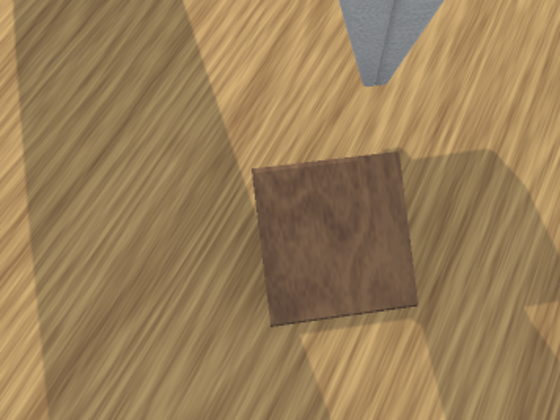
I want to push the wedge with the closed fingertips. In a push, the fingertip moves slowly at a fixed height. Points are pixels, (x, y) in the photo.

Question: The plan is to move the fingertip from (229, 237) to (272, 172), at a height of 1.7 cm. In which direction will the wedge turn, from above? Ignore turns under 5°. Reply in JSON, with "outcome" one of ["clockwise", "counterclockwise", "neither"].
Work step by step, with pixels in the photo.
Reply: In the photo, it goes mostly up.
The center of mass is at (331, 225). Projected to the push's height, it's at (332, 217).
The push's line passes left of the center of mass.
Pushing up, left of the center of mass, turns it clockwise.
Answer: {"outcome": "clockwise"}
